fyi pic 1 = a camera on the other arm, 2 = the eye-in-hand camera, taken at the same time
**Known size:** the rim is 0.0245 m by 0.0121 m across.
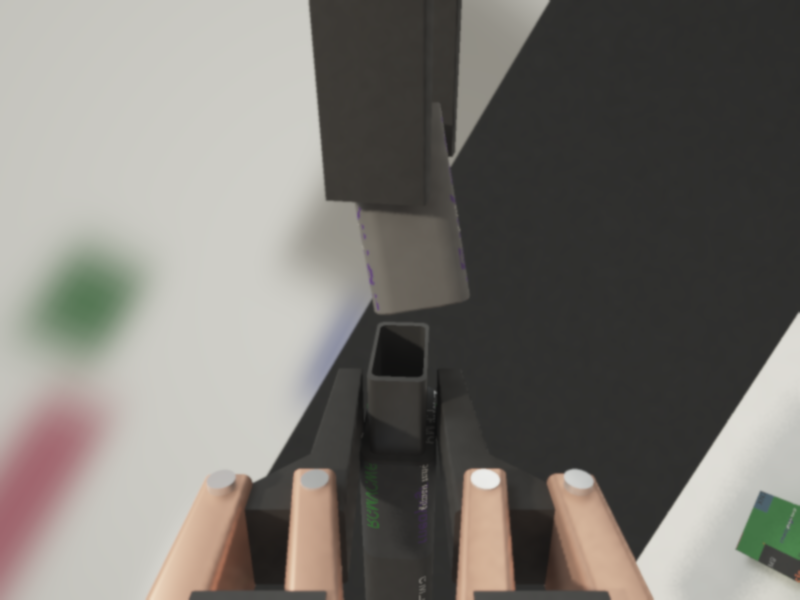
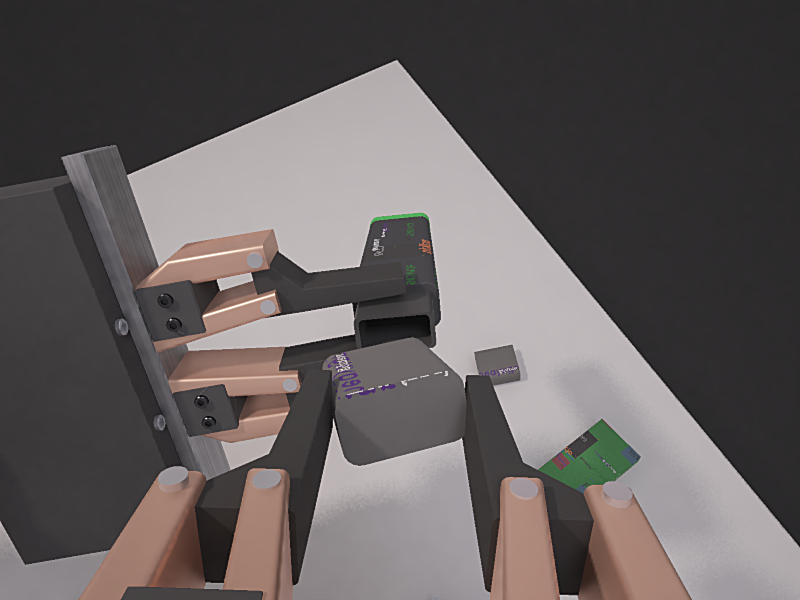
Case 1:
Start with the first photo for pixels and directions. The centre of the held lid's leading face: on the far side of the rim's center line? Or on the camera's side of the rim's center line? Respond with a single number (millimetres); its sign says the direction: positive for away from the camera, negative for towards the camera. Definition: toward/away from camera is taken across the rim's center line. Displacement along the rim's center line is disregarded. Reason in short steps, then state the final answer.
The first photo: leading end at (422, 294), rim at (400, 349)
The second photo: leading end at (377, 374), rim at (395, 333)
Let g be the gap along the axis, d the offset away from the first photo's camera, and s the offset to the right in the first photo
s ≈ 4.6 mm
In the first photo it looks 10.8 mm out along the axis: 0.86 g + 0.52 d - 0.01 s = 10.8
In the second photo it looks -4.4 mm across the axis (right is positive): 0.98 d + 0.2 s = -4.4
Solving: g = 15.9 mm, d = -5.4 mm
Answer: -5.4
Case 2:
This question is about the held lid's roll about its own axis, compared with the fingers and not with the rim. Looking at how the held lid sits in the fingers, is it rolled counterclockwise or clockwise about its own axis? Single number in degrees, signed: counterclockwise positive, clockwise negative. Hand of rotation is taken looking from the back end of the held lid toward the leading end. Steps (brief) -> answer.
Across its leading end, its midline runs from (380, 301) to (465, 287)
Square in the fingers, that would run from (381, 299) to (465, 288)
So it's rolled about 12° counterclockwise
Answer: 12
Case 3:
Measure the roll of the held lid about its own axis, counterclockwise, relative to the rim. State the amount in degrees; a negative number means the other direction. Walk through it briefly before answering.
Across its leading end, its midline runs from (380, 301) to (465, 287)
Matched to the rim, that would run from (380, 300) to (465, 287)
So it's rolled about 2° counterclockwise
Answer: 2
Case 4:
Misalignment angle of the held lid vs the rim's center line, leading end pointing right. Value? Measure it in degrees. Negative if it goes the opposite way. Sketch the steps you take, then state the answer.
Leading end at (422, 294)
10 mm back along its center line: (414, 244)
If it were straight, that would be at (423, 246)
The difference has a component of 9.1 px left
At about 5.22 px/mm, that's 9.1 / 5.22 = 1.7 mm
Its back end leans asin(1.7 / 10) = 10° that way, so its leading end points right
Answer: 10
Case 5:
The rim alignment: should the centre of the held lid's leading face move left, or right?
Left
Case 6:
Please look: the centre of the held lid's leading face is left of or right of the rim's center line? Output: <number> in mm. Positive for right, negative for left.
4.6
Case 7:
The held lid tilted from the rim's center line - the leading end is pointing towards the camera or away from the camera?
Towards
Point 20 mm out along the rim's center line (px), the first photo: (399, 264)
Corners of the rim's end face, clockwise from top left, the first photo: (378, 321), (429, 323), (426, 382), (366, 380)
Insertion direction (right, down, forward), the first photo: [0.00, 0.90, 0.44]
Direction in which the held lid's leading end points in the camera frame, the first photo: [0.17, 0.97, 0.18]
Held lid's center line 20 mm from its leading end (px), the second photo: (392, 398)
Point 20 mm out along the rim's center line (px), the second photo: (393, 365)
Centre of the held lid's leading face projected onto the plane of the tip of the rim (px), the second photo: (380, 348)
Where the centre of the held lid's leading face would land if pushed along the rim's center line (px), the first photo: (421, 362)
